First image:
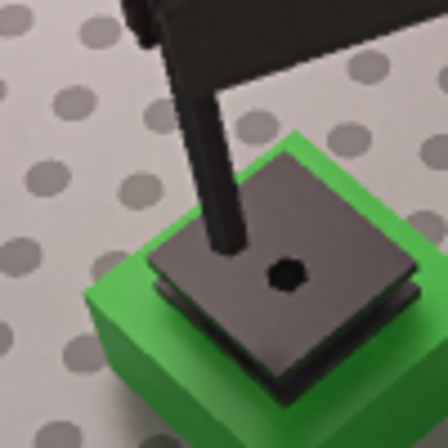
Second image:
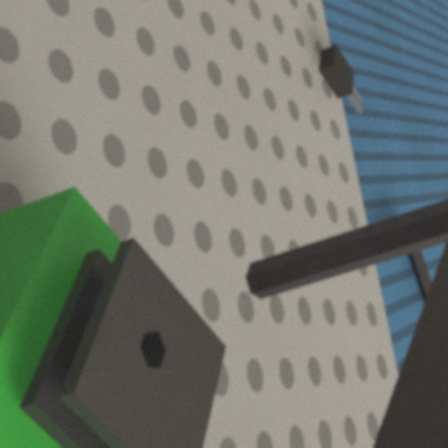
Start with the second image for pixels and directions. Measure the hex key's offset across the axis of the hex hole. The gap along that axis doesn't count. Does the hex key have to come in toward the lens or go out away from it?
in

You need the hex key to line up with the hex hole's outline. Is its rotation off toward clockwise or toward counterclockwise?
It's off toward clockwise.

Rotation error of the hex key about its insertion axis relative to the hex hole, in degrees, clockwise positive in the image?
+7.8

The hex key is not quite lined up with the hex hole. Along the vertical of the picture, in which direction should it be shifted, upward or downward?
Downward

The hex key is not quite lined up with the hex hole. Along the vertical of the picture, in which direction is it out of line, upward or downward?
Upward

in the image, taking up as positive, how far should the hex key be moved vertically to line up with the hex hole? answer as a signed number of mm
-5 mm
